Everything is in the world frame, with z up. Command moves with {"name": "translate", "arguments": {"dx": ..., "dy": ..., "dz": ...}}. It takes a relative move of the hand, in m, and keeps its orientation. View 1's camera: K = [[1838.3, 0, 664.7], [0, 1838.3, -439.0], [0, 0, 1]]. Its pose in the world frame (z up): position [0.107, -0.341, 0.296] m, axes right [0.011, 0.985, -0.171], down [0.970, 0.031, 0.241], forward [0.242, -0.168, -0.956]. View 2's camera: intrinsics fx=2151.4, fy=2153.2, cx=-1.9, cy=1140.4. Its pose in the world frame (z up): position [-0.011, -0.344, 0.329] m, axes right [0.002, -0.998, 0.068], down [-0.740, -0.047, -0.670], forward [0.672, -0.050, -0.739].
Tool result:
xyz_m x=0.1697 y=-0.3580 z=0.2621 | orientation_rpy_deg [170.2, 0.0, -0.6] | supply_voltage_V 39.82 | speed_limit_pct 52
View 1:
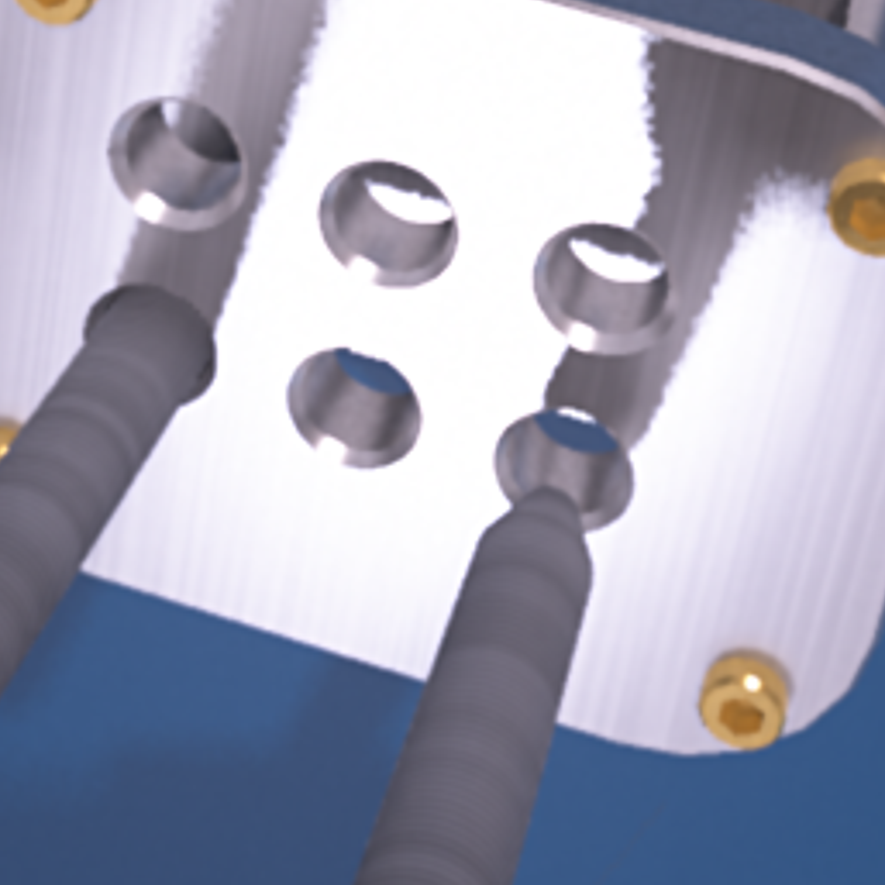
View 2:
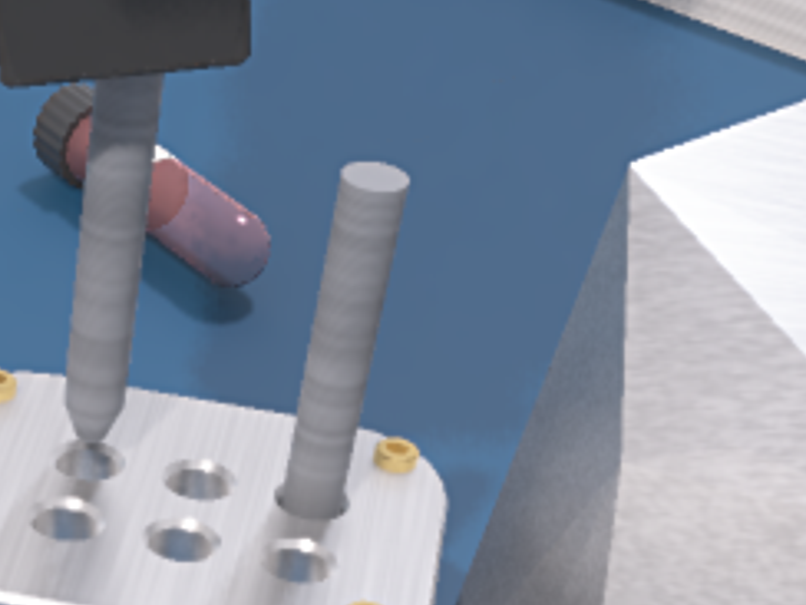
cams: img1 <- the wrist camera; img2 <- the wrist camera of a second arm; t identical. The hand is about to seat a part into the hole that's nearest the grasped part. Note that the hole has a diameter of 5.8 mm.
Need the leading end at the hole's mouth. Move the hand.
{"name": "translate", "arguments": {"dx": 0.0000, "dy": 0.0000, "dz": -0.0025}}
